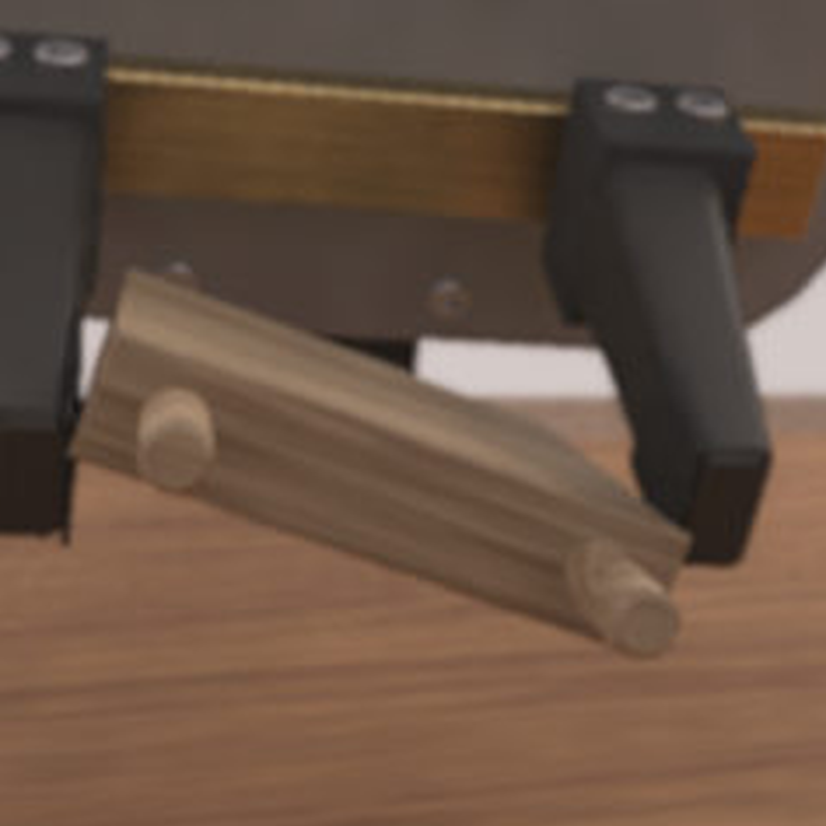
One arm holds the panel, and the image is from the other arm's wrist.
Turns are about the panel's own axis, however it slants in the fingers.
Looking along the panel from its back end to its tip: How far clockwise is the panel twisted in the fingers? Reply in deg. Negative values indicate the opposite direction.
-17.0

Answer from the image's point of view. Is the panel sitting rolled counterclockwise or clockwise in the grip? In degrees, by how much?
clockwise, 17.0°
